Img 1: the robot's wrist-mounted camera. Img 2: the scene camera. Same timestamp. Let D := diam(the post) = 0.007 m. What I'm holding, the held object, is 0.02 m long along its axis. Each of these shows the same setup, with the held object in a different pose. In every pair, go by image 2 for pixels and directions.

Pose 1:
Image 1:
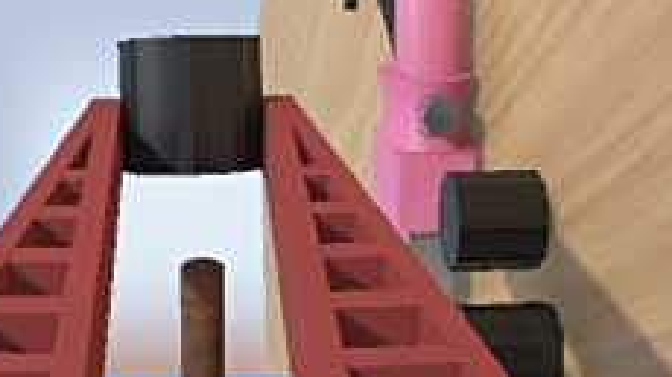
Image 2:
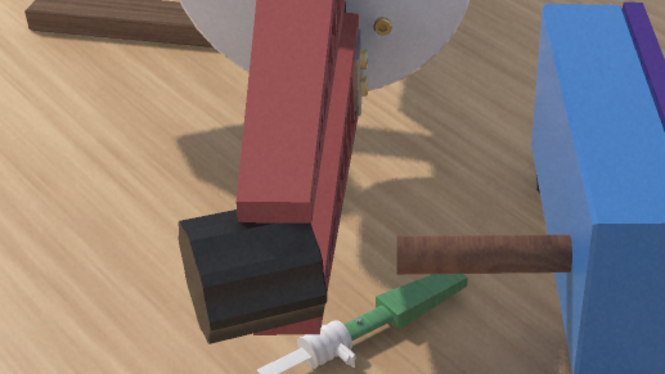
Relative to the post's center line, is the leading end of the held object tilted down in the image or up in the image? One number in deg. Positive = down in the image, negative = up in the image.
-12

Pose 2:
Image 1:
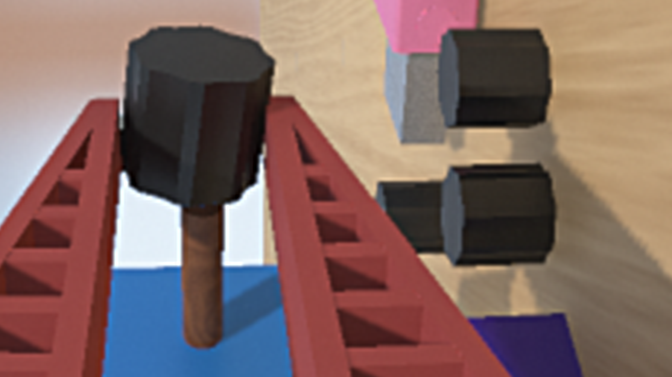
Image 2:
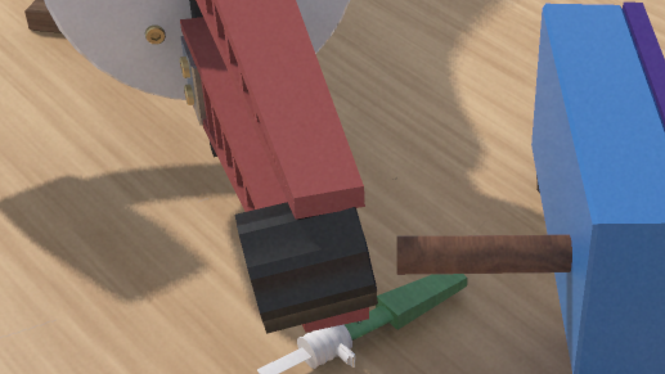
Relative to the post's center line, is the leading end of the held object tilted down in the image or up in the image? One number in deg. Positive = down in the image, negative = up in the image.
-14

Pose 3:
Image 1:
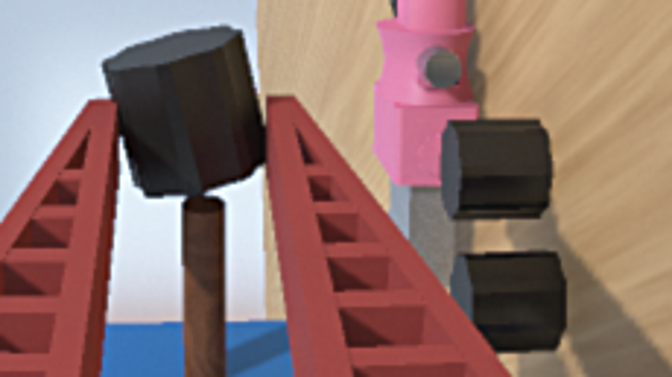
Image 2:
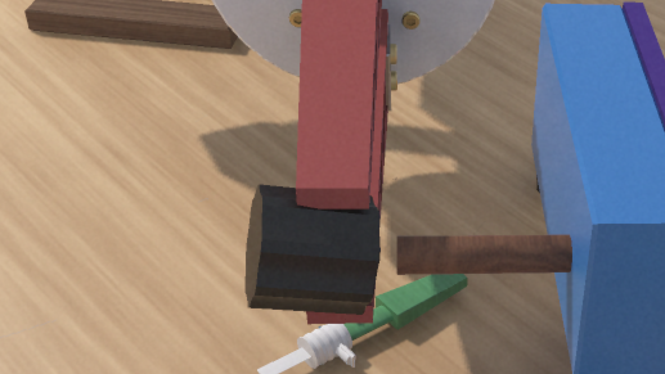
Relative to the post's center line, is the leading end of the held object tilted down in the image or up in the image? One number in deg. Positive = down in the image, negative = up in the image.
5

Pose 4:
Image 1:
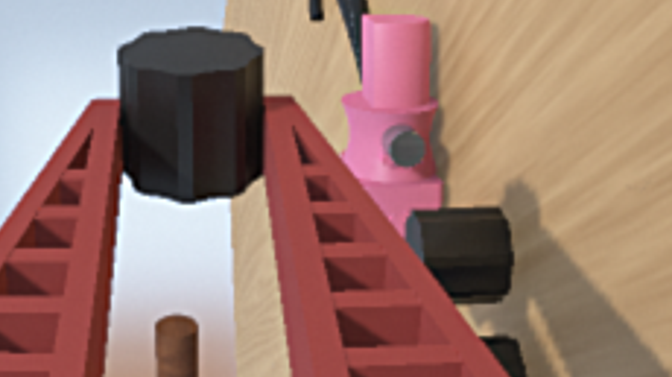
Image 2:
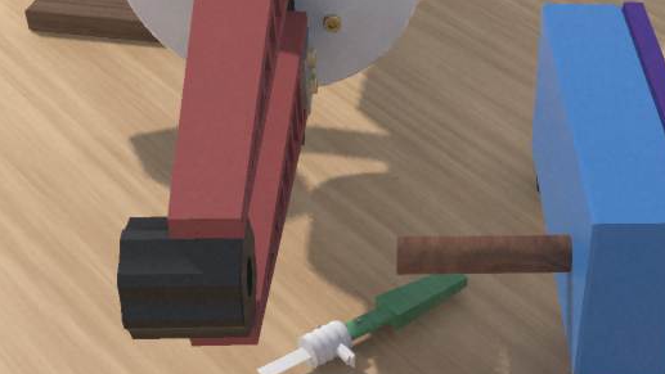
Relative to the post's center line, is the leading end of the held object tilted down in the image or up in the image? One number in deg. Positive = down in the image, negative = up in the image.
0

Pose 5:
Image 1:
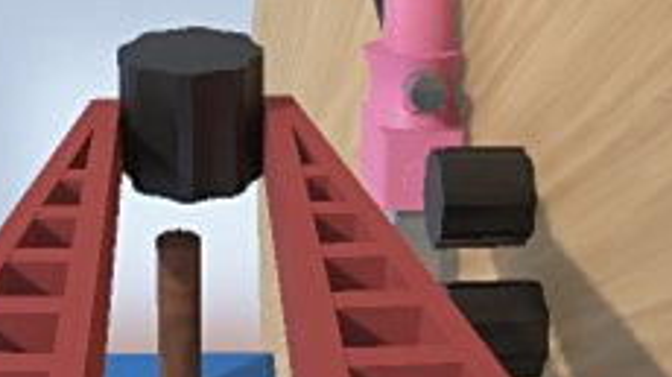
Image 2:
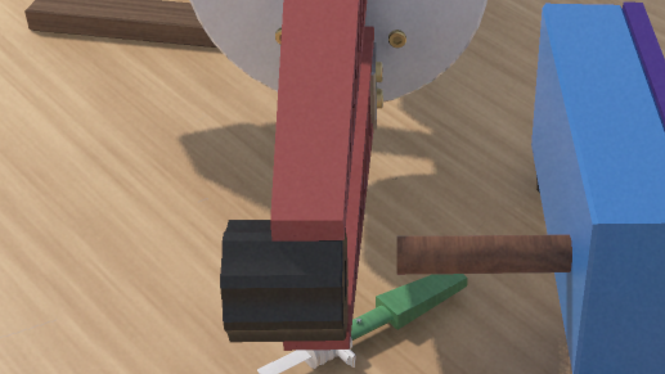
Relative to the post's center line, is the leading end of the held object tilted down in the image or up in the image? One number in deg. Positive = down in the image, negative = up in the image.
0

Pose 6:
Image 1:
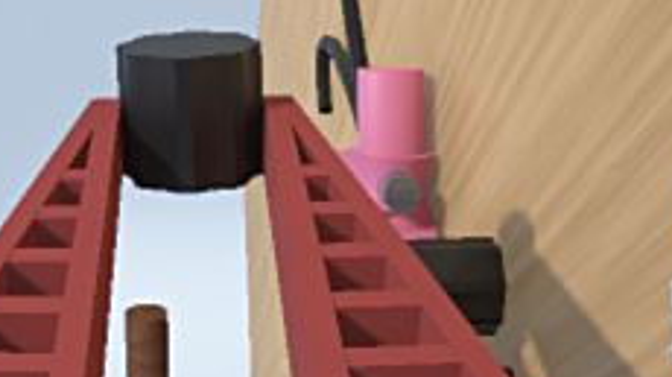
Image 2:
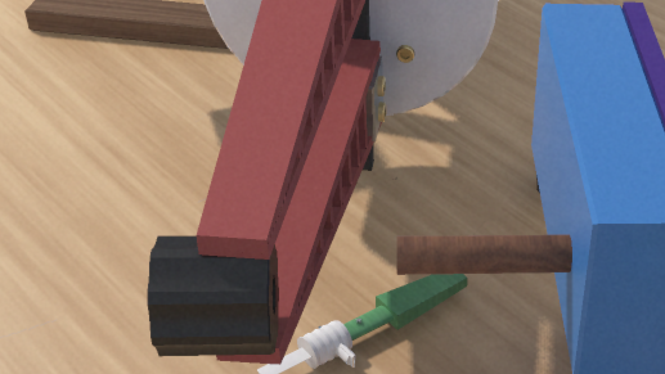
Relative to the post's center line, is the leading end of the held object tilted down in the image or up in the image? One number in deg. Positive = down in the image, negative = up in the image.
0
